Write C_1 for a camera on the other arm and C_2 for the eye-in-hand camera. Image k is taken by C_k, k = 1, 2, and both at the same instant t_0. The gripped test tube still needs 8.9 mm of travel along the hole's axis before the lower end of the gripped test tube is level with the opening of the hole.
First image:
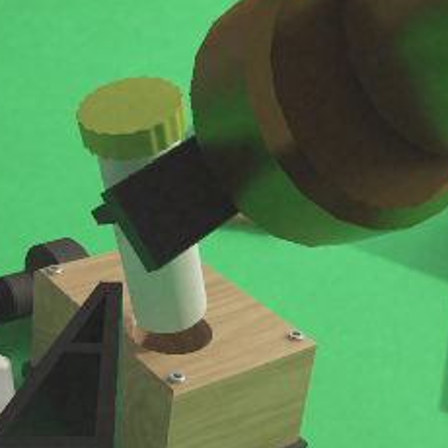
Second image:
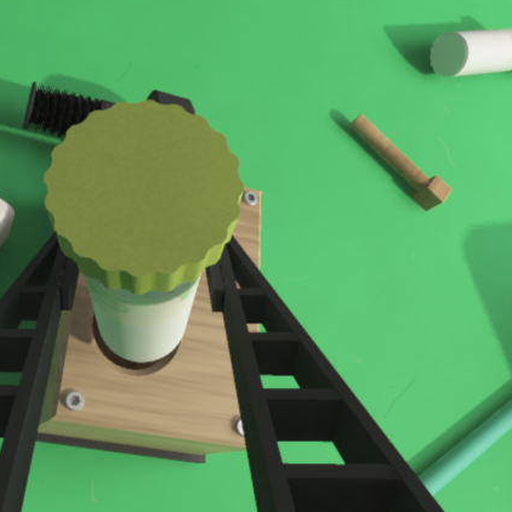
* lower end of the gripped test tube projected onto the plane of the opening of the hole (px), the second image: (132, 325)
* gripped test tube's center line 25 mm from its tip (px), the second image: (142, 291)

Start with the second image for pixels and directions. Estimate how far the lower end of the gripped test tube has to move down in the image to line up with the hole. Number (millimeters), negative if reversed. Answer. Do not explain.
-0.2
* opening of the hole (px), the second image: (135, 325)
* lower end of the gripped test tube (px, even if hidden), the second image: (141, 318)
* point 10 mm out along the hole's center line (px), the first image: (172, 305)

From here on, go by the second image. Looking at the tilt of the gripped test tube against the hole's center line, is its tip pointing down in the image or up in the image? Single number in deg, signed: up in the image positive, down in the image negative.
-1
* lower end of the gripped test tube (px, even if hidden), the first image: (170, 309)

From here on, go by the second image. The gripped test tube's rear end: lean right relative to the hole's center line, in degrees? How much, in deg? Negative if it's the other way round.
-18

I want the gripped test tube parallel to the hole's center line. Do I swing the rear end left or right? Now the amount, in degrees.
18 degrees right
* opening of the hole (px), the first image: (169, 330)
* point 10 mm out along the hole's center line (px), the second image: (146, 317)
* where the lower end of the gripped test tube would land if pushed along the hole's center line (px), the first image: (168, 331)
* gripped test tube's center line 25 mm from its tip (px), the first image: (159, 253)

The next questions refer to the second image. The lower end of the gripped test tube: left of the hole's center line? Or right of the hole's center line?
left

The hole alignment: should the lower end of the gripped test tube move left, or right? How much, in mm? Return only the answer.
1.0 mm right

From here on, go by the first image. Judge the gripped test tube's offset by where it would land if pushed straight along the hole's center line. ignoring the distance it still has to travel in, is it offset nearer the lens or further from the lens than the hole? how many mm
nearer the lens, 0.9 mm

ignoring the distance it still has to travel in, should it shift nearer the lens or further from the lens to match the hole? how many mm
further from the lens, 0.9 mm

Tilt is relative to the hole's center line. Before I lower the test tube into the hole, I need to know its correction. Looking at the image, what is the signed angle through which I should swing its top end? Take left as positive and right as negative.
-13°

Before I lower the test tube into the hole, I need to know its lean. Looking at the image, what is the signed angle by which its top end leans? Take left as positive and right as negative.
13°
